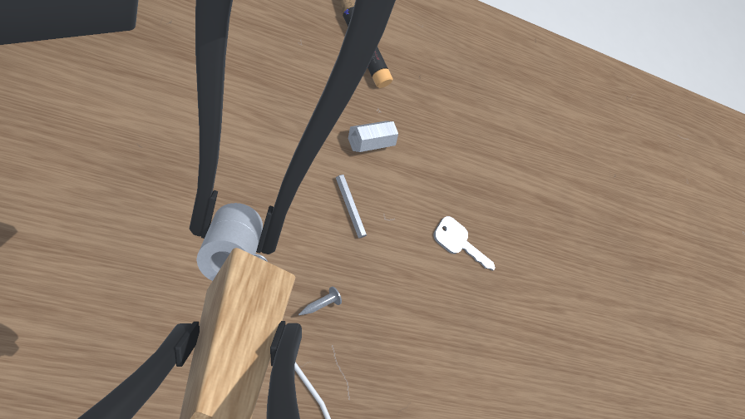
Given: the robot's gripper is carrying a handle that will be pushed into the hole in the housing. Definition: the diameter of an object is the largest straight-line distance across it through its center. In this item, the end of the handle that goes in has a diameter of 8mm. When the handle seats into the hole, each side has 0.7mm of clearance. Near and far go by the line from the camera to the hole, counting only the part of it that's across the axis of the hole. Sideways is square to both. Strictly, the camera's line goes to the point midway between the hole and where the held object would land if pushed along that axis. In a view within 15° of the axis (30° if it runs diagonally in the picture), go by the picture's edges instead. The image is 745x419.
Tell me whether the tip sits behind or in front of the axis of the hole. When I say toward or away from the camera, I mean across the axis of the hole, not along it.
In front

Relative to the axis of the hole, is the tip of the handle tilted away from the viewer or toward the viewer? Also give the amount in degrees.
1° toward
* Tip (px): (256, 263)
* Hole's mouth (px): (224, 263)
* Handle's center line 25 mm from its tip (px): (242, 314)
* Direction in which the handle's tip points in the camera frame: [0.00, -0.53, 0.85]

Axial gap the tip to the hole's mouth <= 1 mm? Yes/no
Yes
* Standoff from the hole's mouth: 0 mm
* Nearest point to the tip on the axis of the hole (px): (224, 263)
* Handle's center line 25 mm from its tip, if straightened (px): (242, 313)
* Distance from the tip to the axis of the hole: 11 mm
